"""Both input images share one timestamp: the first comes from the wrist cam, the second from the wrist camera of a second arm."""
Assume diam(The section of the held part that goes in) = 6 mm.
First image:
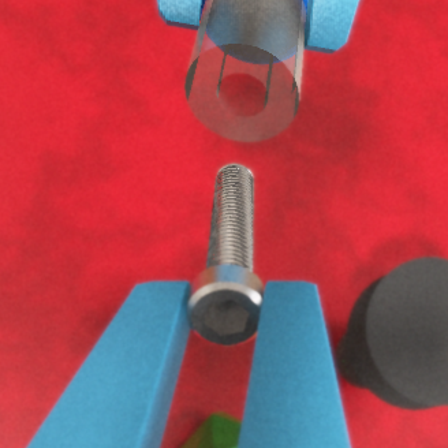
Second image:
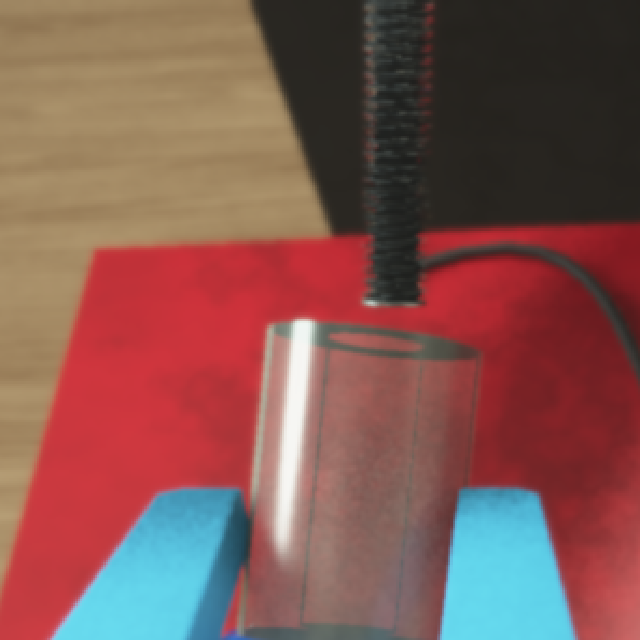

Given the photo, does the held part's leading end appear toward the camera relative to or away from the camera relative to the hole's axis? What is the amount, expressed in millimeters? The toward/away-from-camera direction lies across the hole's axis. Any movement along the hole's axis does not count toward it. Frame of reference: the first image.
Away, 11.9 mm
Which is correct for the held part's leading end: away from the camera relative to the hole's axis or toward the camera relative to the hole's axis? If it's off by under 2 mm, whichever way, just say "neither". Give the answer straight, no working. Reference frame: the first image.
Away
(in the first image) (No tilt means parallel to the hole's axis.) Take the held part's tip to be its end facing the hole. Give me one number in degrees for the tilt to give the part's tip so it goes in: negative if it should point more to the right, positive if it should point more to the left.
-2°
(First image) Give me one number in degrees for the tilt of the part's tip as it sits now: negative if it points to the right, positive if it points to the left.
+2°
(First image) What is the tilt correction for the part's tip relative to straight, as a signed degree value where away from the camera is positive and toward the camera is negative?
-15°
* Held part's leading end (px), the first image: (234, 180)
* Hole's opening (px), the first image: (242, 95)
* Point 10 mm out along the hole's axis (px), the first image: (235, 136)
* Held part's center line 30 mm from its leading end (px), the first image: (228, 285)
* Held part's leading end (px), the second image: (394, 305)
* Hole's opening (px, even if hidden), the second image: (376, 342)
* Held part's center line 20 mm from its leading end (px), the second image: (398, 68)
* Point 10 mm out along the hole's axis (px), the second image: (389, 217)
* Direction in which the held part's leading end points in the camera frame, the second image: [-0.05, 0.97, 0.23]
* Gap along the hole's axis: 5.1 mm
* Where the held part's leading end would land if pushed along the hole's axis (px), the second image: (388, 362)
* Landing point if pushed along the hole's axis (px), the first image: (238, 159)
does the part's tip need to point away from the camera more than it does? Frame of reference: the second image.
no
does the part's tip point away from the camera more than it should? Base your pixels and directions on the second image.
yes
